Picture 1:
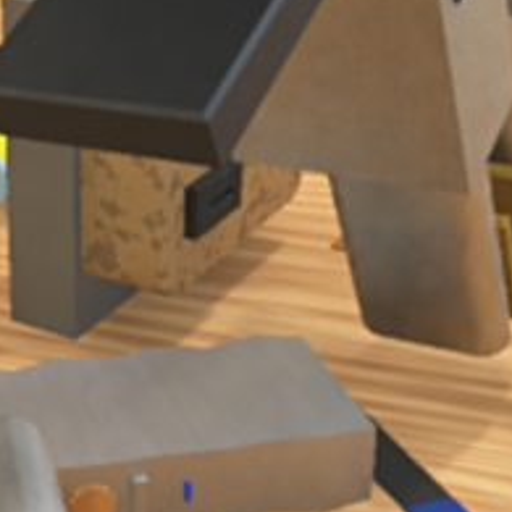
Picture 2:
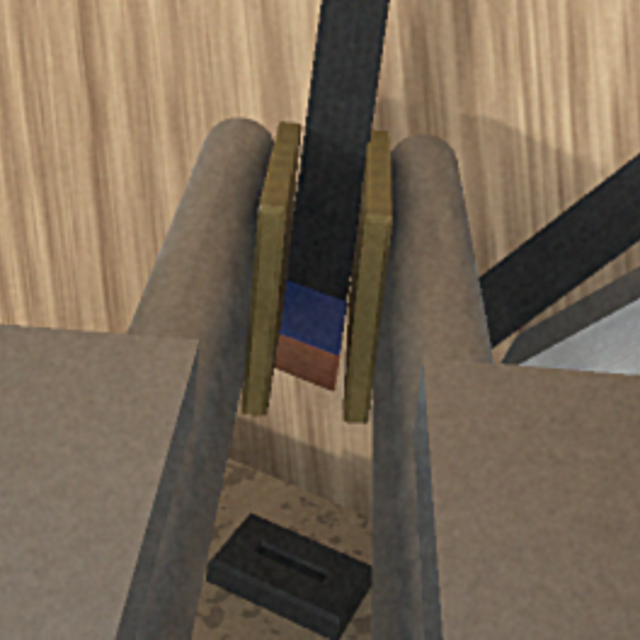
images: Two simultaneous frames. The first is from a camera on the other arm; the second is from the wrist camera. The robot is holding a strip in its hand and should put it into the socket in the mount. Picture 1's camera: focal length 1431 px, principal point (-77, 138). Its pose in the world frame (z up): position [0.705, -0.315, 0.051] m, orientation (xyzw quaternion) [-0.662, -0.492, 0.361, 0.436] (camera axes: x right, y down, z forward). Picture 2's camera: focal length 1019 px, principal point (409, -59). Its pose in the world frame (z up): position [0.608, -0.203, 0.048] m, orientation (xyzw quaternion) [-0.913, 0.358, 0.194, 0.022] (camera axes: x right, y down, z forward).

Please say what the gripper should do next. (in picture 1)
Move the strip 1.8 mm up in the image and 4.1 mm towards the camera. Then slide it straight in.
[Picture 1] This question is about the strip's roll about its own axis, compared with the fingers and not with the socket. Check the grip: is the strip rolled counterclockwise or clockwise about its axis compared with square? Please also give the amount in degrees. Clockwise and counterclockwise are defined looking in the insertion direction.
25° clockwise
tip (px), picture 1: (340, 238)
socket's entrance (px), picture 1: (221, 199)
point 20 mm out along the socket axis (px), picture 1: (348, 227)
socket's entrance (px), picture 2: (292, 561)
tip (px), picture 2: (304, 378)
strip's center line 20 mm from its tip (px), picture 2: (328, 198)
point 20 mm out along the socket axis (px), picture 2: (316, 384)
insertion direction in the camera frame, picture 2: [-0.13, 0.98, 0.16]
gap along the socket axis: 17.8 mm
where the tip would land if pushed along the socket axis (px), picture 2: (284, 530)
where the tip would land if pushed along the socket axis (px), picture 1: (229, 212)
